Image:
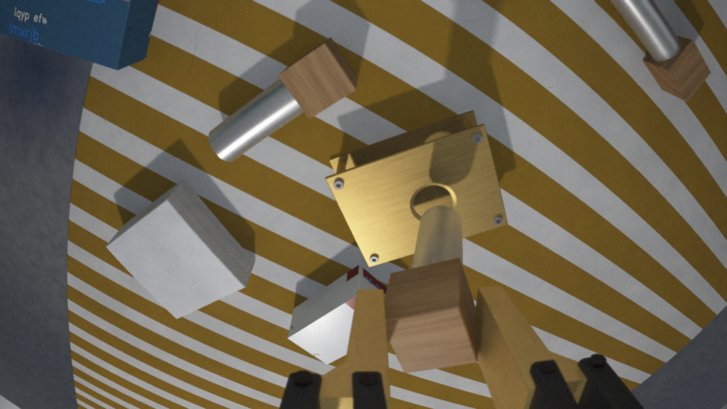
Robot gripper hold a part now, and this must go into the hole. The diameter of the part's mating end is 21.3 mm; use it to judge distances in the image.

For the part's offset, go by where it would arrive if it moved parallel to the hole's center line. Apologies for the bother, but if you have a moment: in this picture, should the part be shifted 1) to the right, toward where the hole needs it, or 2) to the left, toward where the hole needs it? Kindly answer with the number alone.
2
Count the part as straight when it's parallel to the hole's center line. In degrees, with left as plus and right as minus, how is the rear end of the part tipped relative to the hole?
+9.1°
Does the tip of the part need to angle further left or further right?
Further left
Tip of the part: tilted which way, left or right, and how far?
9.1° to the right
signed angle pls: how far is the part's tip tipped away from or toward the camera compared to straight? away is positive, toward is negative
+7.2°
